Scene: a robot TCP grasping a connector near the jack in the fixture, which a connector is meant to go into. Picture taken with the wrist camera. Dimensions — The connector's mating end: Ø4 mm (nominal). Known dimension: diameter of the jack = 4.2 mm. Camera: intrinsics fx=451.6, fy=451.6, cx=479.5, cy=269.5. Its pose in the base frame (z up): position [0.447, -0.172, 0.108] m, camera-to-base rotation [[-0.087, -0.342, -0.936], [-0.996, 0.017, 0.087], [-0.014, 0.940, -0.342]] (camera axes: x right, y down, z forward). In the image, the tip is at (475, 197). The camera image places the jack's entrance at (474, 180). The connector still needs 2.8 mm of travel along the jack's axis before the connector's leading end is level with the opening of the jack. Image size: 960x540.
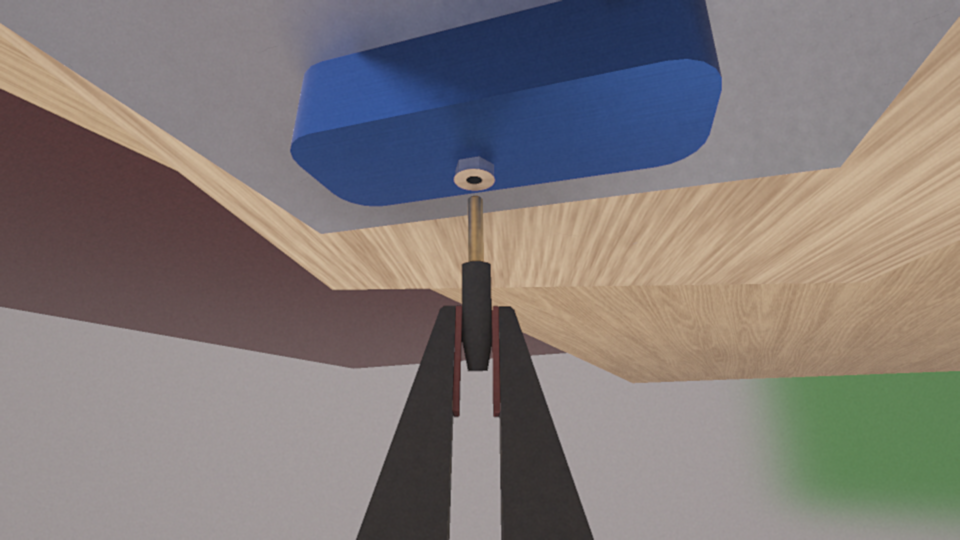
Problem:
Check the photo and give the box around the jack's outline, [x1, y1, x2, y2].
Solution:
[466, 175, 482, 184]

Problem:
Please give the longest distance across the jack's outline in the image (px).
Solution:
17 px

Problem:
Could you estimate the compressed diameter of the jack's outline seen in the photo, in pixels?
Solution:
9 px

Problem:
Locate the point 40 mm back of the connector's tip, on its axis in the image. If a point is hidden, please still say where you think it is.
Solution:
(477, 353)

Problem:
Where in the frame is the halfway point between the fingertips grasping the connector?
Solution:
(477, 309)

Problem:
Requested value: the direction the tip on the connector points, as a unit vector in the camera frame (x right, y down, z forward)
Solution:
[-0.02, -0.97, 0.23]

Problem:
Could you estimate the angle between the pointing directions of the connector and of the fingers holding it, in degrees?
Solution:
17°

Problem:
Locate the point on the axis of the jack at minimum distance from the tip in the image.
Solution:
(474, 189)

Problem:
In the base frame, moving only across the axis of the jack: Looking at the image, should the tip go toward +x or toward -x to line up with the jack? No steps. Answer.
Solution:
+x

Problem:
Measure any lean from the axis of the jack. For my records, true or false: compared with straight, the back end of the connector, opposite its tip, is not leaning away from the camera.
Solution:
False

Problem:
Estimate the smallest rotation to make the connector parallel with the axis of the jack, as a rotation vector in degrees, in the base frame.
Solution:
[-1, 7, 0]

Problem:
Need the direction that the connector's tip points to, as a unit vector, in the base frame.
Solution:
[0.12, 0.02, -0.99]

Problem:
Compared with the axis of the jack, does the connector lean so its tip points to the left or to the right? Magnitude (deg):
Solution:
left, 2°

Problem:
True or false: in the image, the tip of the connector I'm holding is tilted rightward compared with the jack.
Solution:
False

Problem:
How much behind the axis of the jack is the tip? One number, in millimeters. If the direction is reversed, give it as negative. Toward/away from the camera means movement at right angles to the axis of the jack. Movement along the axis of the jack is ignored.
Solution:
4

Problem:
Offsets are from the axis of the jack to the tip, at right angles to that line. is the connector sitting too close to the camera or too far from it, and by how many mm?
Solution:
too far from the camera, 4 mm
